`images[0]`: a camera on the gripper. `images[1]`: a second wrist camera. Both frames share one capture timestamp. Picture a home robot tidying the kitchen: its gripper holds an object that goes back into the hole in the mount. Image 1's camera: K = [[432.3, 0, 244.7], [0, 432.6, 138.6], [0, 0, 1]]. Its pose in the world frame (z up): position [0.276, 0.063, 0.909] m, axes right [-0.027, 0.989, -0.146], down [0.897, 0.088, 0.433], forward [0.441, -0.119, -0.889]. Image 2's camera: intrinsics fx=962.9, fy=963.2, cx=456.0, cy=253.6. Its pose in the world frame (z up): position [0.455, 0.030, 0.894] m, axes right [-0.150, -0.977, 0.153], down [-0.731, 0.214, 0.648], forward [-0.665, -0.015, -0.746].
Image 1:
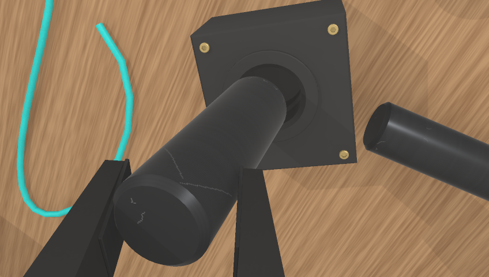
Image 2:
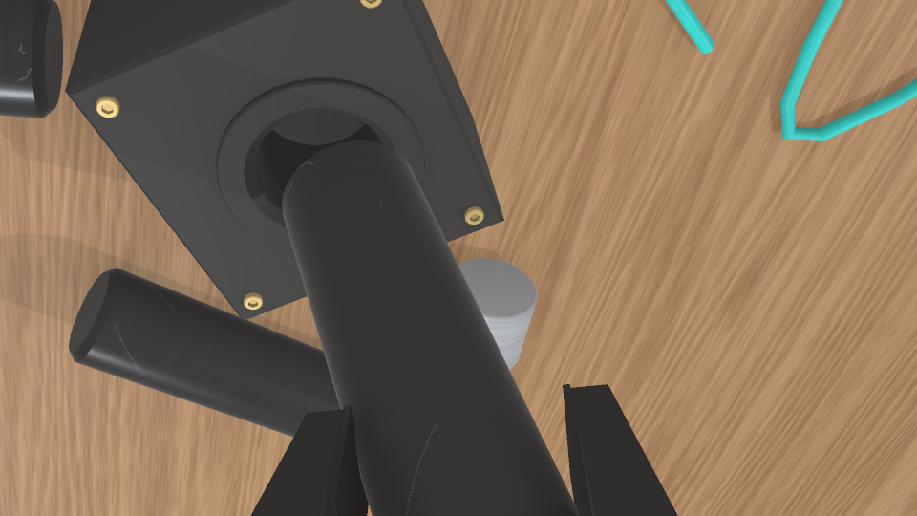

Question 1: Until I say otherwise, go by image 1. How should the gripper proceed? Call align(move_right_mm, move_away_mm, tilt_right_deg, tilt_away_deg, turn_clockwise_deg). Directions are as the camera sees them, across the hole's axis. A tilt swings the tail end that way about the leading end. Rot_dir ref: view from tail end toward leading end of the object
align(4.5, -1.4, 9, -1, 0)
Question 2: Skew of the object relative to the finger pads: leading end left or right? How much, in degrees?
right, 16 degrees
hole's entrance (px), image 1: [269, 98]
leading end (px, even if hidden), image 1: [256, 106]
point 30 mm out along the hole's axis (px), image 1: [261, 127]
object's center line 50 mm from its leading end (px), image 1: [212, 158]
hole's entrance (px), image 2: [322, 173]
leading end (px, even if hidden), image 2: [348, 192]
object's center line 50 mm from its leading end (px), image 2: [419, 376]
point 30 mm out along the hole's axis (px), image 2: [331, 272]
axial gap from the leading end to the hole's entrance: 8.5 mm
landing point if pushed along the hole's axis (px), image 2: [345, 167]
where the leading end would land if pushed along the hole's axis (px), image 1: [258, 98]
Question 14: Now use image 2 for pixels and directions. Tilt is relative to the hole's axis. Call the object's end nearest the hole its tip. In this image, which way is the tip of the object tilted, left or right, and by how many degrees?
Left, 9 degrees
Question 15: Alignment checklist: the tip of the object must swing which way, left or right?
right
